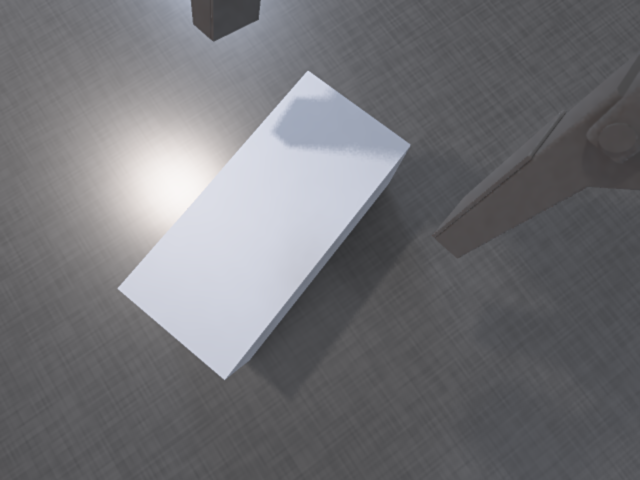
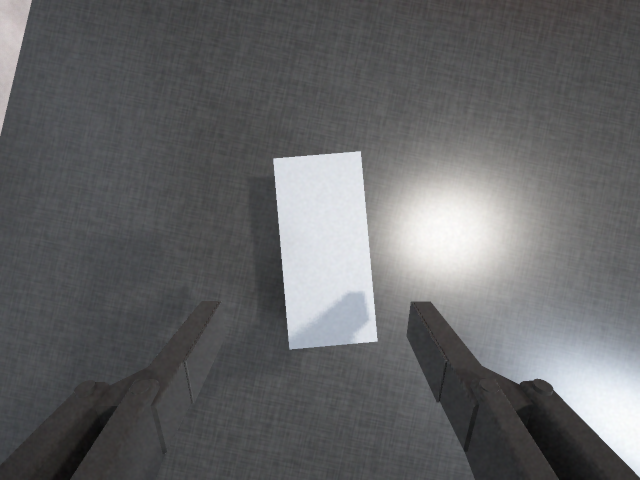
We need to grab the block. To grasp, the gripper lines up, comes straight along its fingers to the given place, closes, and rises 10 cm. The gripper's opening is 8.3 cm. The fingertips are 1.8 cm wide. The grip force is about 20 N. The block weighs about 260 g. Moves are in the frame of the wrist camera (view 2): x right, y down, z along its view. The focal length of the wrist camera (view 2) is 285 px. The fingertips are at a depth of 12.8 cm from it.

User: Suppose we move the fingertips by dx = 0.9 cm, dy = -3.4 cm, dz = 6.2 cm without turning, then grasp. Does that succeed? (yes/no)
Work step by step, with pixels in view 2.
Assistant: Open fingertips: (268, 242) and (393, 242)
Their height above the table: 2.7 cm
Way in: clear.
The fingers overlap it by 2.6 cm from their tips.
Width at the pads: 5.2 cm
Once gripped, the pads press on it head-on.
Weight: about 260 g
Center of mass: (324, 249)
The pads can hold that.
Answer: yes

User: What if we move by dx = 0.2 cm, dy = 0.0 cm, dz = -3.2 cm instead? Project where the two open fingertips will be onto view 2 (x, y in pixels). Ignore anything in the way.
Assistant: (198, 345) and (444, 345)

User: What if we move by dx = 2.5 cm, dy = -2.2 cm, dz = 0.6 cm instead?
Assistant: (281, 267) and (457, 268)

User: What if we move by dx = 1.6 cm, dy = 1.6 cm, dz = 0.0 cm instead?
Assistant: (260, 355) and (445, 355)

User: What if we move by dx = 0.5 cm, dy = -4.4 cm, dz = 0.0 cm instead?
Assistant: (234, 220) and (419, 221)

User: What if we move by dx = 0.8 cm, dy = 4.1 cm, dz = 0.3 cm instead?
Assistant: (242, 406) and (423, 405)

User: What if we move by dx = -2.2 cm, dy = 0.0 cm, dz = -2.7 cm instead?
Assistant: (135, 340) and (369, 340)

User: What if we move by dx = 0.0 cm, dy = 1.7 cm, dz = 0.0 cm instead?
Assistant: (223, 356) and (408, 356)
